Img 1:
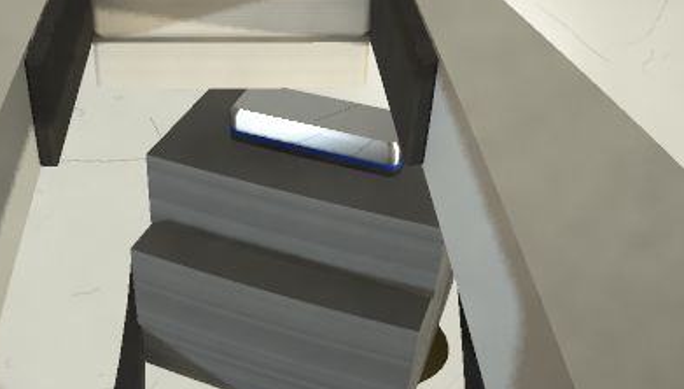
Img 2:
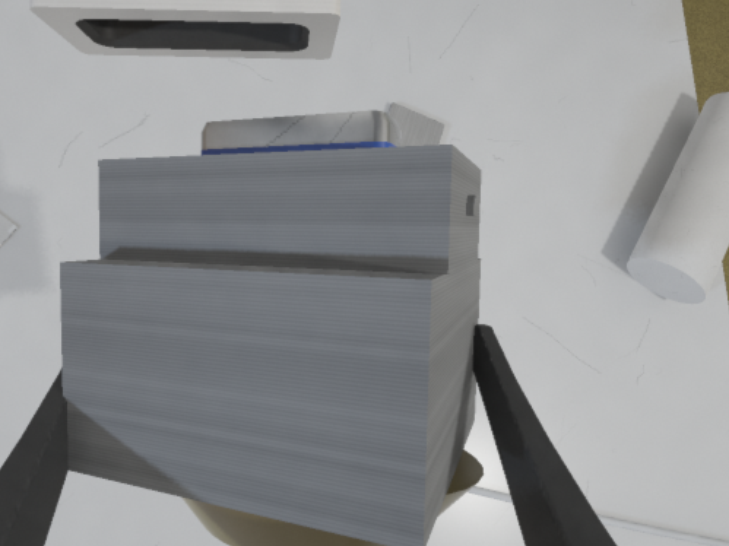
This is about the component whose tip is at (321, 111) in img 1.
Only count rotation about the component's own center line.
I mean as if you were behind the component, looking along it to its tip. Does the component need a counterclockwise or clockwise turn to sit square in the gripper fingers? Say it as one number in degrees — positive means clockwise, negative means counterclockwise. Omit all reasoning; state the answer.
25
